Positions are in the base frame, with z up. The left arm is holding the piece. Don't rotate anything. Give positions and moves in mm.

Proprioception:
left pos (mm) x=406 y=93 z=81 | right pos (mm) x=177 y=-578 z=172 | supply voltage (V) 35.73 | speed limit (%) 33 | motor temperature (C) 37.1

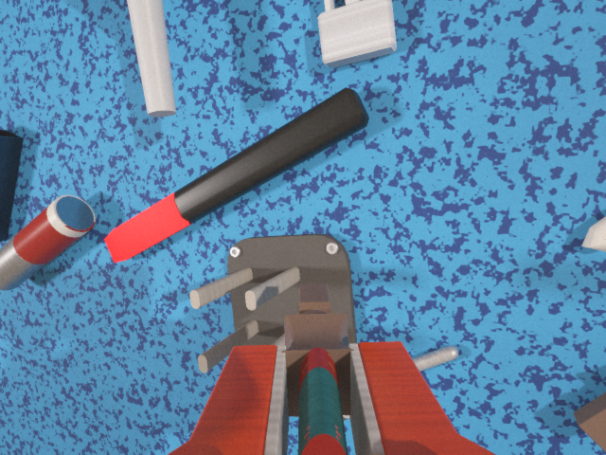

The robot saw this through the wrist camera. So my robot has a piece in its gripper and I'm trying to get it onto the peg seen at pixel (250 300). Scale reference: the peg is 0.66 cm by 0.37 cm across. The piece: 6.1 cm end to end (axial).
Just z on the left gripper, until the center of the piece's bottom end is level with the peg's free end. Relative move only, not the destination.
x=0 y=0 z=-7
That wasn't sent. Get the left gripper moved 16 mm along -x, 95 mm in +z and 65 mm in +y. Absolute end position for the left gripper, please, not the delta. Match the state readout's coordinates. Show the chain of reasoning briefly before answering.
Now at x=406 y=93 z=81
Move by x=-16 y=65 z=95
x: 406 - 16 = 390
y: 93 + 65 = 158
z: 81 + 95 = 176
Answer: x=390 y=158 z=176
